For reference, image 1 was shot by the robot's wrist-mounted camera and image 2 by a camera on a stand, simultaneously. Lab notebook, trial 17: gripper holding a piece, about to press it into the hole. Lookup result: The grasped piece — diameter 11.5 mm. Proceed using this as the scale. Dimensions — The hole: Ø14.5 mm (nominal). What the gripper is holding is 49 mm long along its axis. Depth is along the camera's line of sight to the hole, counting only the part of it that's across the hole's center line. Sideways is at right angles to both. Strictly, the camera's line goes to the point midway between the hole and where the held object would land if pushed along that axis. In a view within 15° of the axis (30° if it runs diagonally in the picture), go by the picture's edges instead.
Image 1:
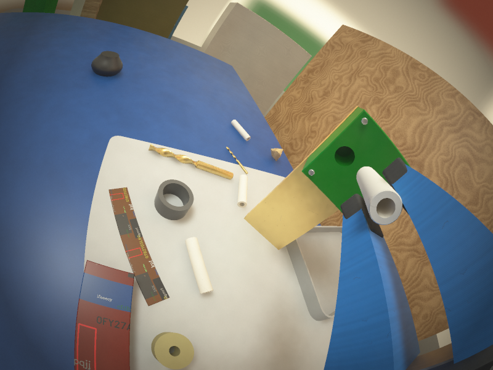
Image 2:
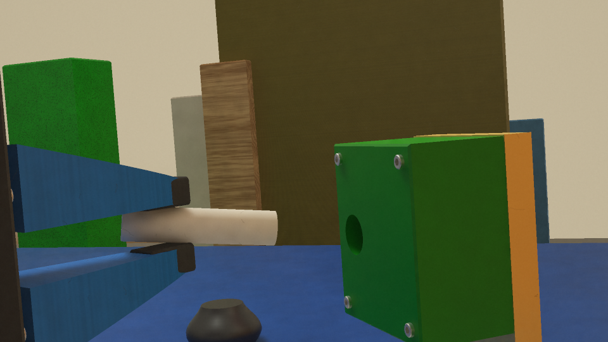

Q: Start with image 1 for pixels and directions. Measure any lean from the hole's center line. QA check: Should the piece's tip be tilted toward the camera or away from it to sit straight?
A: The tip should be tilted 11° toward the camera.

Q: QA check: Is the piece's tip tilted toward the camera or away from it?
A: The tip is tilted 11° away from the camera.

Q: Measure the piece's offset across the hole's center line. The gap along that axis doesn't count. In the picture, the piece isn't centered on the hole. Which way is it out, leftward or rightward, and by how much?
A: Rightward, 10.4 mm

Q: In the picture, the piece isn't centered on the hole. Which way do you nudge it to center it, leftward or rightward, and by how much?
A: Leftward, 10.4 mm

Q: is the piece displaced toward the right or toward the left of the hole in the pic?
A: toward the right
